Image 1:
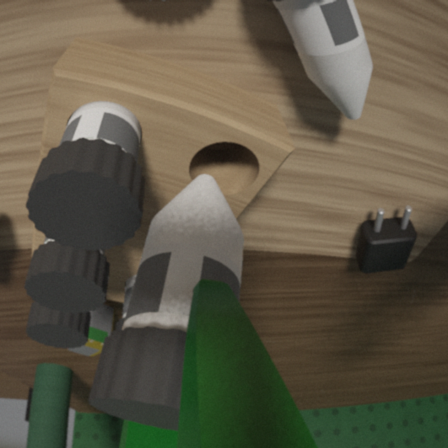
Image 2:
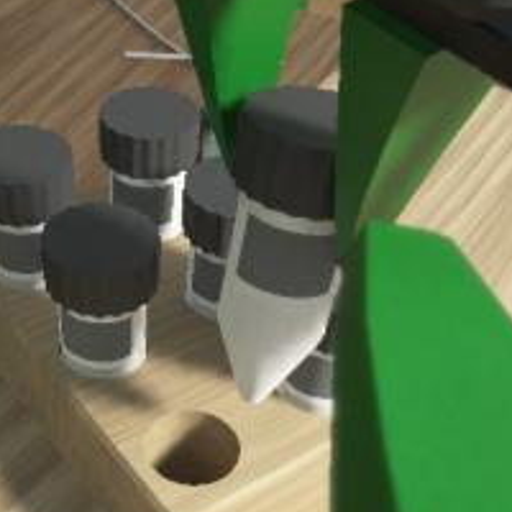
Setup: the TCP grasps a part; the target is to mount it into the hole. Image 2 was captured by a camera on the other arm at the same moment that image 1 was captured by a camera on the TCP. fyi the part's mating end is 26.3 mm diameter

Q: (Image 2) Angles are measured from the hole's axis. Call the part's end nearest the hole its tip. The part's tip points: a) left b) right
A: a

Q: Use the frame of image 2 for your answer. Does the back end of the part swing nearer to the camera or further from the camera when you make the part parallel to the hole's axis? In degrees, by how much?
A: nearer, 8 degrees

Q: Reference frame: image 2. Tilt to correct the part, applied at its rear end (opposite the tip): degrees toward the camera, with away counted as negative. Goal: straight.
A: 8°

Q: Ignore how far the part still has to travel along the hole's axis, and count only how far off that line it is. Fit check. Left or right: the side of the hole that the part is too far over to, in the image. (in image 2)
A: Right

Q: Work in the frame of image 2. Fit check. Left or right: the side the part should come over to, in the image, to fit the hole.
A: Left

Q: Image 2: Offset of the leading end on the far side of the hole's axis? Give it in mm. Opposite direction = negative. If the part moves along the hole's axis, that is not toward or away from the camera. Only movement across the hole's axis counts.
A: 3

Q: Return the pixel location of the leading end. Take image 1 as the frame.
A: (205, 182)

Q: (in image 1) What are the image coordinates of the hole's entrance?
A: (224, 170)

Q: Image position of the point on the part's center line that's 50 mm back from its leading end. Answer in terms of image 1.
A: (181, 321)

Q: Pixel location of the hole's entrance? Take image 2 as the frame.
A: (192, 446)

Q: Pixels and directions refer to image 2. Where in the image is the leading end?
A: (251, 395)

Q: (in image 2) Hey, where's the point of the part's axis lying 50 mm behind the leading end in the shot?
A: (295, 222)

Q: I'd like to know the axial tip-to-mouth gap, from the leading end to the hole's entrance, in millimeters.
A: 21 mm

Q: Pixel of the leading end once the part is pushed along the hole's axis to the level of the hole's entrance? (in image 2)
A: (242, 444)

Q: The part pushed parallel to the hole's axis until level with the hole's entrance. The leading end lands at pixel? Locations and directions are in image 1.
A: (202, 145)
